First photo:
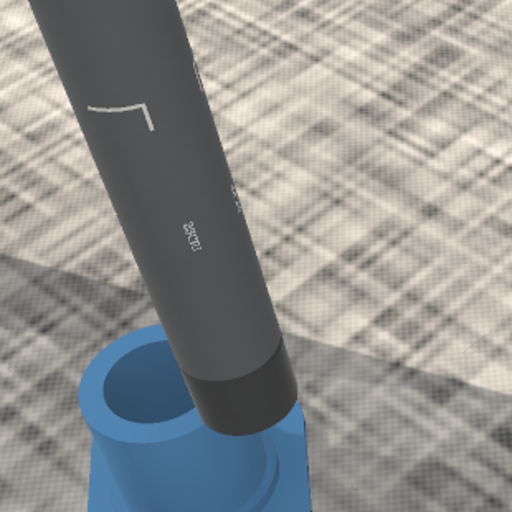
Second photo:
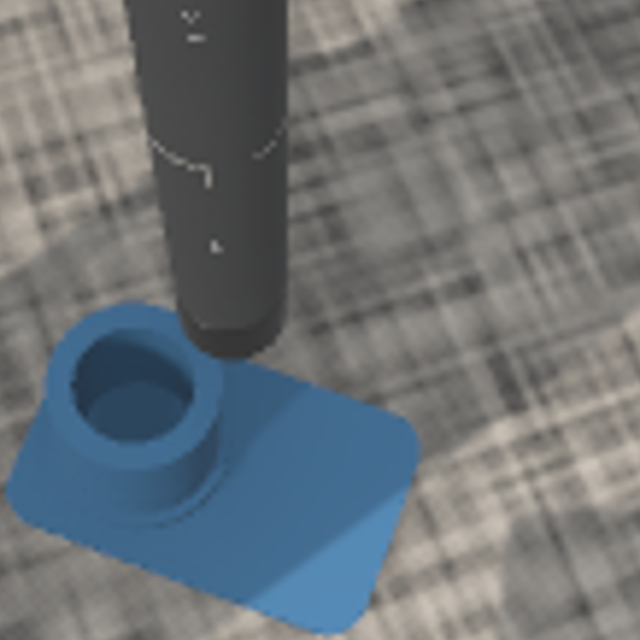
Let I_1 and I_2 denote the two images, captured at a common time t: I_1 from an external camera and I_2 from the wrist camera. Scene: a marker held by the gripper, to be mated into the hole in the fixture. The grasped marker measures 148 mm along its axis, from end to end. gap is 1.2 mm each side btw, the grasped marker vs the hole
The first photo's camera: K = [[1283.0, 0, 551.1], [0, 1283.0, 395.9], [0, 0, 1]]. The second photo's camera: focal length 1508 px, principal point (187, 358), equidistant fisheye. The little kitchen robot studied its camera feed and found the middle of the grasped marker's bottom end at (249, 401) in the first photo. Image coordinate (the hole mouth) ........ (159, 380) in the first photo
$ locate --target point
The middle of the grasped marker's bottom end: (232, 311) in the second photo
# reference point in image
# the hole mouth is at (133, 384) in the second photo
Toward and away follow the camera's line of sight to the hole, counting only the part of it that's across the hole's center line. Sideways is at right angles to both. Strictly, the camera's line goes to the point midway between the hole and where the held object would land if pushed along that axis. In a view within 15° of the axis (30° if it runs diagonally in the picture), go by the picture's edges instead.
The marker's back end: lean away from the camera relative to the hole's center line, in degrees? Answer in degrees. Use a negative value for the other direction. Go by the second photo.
-1.3

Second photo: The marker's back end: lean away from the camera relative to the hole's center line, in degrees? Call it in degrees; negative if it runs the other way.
-1.3

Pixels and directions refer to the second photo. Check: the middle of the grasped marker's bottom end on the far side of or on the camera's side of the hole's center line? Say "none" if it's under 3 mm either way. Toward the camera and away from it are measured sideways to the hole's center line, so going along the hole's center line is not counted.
far side

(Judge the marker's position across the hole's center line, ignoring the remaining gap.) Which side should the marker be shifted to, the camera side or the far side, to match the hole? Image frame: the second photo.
The camera side, 11 mm.

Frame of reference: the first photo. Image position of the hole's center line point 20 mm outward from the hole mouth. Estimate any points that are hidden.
(129, 304)

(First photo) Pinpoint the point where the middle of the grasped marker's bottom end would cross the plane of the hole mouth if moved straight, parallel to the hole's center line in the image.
(252, 412)

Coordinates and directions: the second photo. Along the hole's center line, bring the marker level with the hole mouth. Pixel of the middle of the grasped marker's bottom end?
(232, 319)

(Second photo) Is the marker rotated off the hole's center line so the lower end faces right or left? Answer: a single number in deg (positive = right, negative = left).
3.2

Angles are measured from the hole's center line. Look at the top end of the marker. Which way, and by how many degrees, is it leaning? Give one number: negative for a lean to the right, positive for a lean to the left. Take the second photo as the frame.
+3.2°

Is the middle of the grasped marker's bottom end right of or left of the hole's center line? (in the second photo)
right

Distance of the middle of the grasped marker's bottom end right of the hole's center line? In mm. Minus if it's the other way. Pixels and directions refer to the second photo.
16

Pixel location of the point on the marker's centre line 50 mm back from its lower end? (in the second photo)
(221, 171)

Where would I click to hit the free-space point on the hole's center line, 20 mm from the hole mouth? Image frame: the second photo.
(128, 337)

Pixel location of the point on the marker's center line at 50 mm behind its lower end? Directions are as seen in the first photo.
(167, 175)

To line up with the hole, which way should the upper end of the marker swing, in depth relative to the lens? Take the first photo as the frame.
Toward the lens

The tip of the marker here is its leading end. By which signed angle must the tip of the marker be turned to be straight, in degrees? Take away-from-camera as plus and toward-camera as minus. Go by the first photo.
+3.0°
